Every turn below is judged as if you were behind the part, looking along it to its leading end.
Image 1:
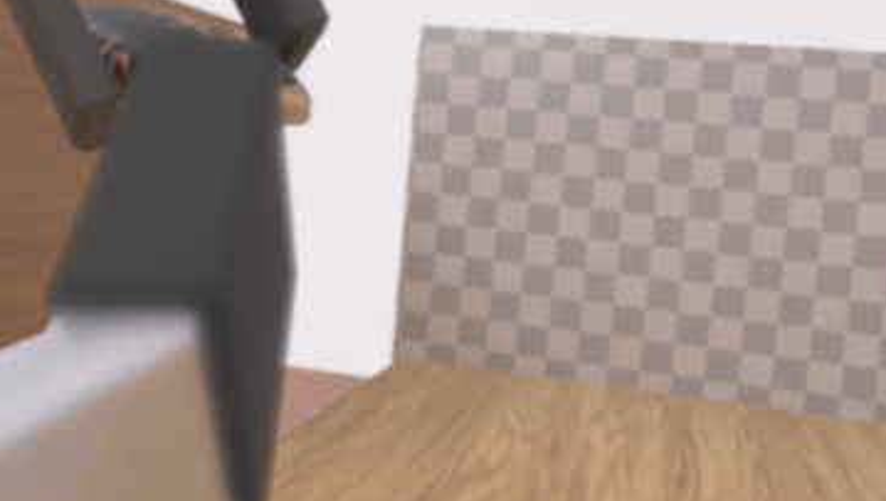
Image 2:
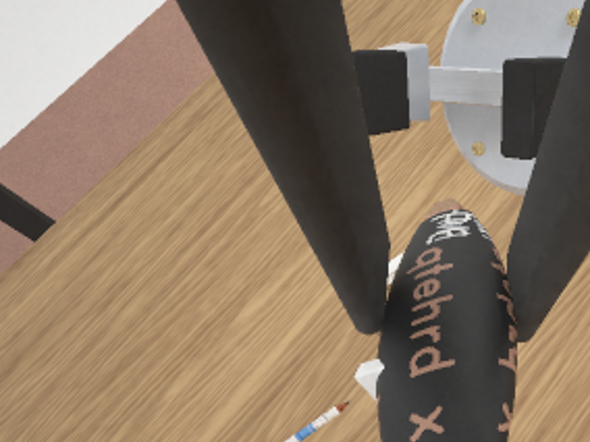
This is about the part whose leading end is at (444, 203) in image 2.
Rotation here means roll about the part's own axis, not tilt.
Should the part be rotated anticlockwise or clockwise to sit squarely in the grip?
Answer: Clockwise
